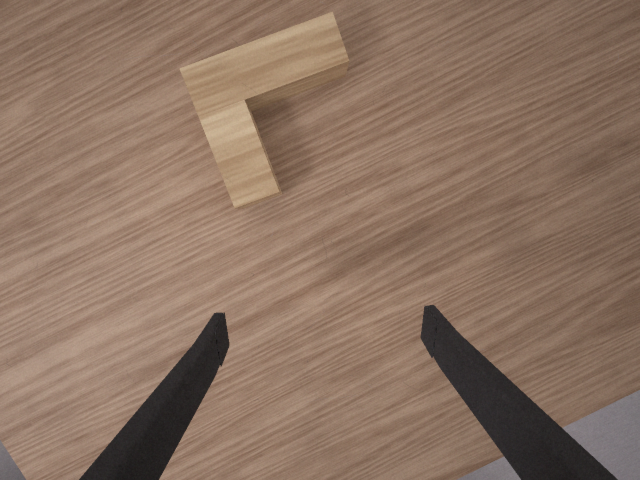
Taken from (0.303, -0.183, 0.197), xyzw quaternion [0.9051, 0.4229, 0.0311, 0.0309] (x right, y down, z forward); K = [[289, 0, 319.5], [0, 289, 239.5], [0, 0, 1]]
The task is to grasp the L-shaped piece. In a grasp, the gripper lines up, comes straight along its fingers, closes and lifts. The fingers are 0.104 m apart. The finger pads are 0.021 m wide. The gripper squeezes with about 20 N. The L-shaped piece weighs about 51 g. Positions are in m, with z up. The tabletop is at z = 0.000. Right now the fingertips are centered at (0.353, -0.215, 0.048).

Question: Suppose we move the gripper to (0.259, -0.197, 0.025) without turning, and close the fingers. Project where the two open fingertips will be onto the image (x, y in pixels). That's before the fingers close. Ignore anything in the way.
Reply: (154, 175) and (333, 171)

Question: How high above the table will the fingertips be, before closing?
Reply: 0.025 m

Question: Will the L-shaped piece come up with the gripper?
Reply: No
